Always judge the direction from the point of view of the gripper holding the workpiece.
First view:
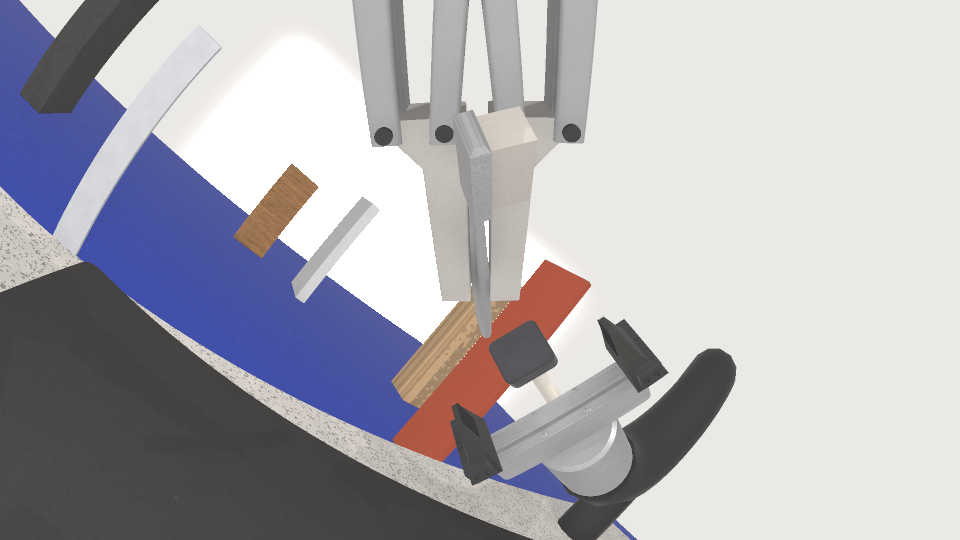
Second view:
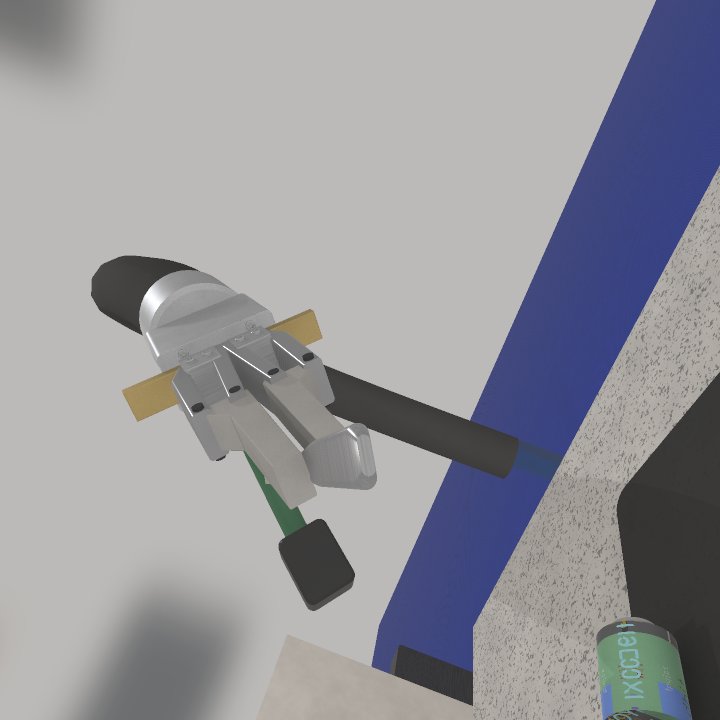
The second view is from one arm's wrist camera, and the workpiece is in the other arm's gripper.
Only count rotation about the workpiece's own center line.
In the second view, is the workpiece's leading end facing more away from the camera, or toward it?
toward
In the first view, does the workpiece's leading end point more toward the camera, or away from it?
away
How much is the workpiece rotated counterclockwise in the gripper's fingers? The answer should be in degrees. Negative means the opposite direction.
17
